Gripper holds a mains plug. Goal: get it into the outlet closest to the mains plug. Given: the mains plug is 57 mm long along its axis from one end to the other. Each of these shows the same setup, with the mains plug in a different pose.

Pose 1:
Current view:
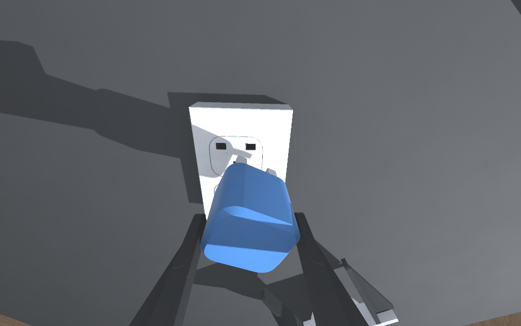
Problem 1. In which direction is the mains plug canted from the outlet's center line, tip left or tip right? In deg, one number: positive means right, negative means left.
-2
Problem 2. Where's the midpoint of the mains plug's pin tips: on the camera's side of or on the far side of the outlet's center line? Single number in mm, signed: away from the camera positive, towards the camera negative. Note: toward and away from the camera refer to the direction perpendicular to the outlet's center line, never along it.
3.5
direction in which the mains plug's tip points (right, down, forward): [-0.05, -0.47, 0.88]

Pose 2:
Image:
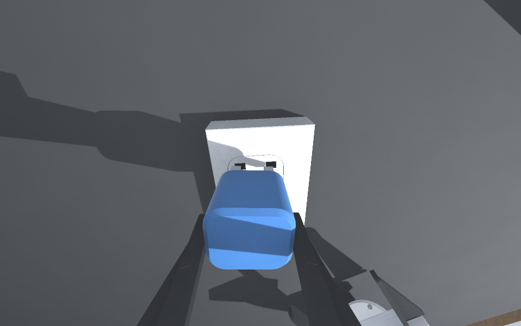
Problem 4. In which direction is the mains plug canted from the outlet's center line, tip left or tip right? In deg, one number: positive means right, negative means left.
2
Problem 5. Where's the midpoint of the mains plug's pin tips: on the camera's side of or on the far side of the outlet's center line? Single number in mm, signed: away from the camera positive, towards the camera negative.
0.0
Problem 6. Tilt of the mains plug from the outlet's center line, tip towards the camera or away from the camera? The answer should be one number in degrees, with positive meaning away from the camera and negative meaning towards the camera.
5
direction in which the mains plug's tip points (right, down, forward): [-0.02, -0.38, 0.92]

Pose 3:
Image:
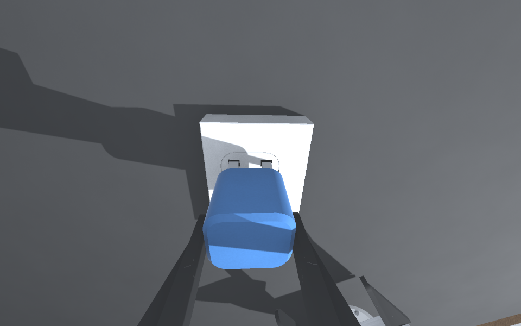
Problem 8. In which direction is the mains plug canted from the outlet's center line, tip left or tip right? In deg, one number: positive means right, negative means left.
0
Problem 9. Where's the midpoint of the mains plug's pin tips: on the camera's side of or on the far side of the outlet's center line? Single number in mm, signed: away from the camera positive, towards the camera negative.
0.0
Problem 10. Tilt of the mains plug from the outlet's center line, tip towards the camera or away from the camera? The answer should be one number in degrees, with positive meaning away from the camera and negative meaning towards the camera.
0
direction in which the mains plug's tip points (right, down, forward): [-0.05, -0.47, 0.88]

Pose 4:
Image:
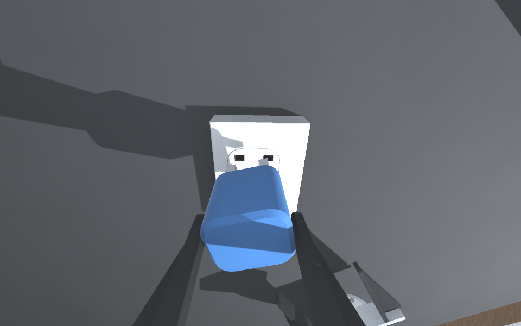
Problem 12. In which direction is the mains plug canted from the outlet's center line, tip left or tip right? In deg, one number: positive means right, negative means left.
0
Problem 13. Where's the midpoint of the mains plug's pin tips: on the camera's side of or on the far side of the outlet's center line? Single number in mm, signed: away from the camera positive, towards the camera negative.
-3.9
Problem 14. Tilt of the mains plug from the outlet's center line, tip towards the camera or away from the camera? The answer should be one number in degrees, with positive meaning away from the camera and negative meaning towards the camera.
0
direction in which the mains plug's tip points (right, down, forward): [-0.04, -0.47, 0.88]

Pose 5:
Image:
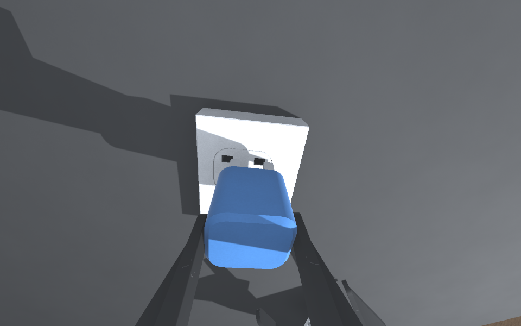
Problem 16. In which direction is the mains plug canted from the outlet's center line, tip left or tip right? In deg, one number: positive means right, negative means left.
0
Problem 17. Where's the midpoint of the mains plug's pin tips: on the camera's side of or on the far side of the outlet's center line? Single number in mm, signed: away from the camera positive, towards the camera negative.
0.4
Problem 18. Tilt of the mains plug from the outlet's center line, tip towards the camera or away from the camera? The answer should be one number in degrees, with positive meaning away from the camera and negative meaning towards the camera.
-1
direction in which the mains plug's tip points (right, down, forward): [-0.05, -0.49, 0.87]
